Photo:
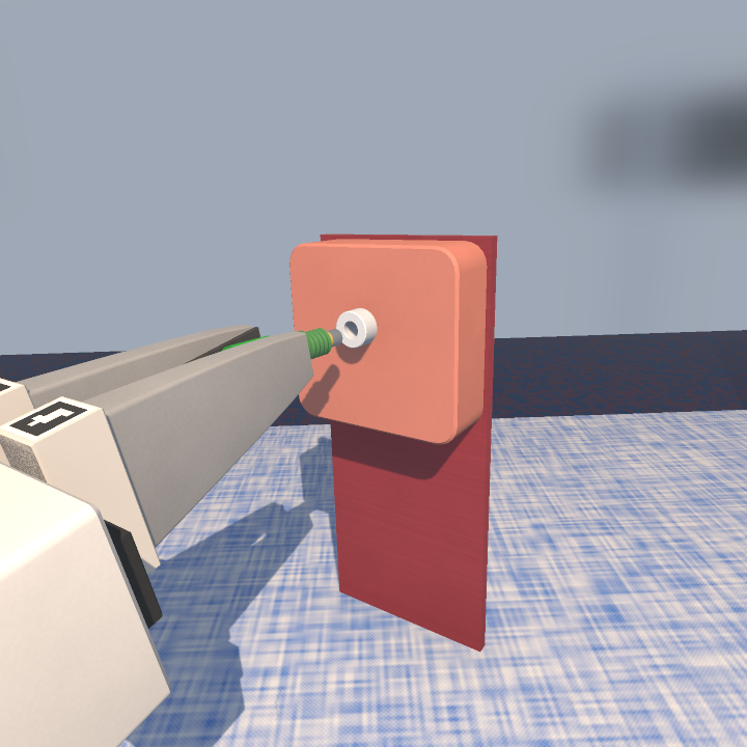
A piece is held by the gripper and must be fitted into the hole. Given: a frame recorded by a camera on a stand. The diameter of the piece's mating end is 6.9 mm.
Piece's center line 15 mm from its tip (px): (311, 344)
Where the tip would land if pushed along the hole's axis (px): (348, 332)
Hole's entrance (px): (350, 330)
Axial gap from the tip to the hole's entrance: 8.5 mm

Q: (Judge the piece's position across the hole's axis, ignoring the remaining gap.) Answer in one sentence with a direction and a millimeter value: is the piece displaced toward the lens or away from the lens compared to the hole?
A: It is displaced 1.3 mm away from the lens.

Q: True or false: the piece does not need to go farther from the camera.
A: True

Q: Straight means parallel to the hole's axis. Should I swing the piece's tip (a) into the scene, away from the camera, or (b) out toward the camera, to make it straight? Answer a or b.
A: a

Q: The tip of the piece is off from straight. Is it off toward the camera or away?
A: toward

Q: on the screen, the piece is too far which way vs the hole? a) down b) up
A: a

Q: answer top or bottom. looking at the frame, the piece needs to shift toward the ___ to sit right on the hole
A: top
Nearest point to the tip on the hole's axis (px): (338, 334)
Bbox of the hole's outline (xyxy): [343, 321, 357, 338]
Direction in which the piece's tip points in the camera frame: [0.62, -0.25, 0.74]
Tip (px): (336, 336)
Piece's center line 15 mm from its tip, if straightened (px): (313, 344)
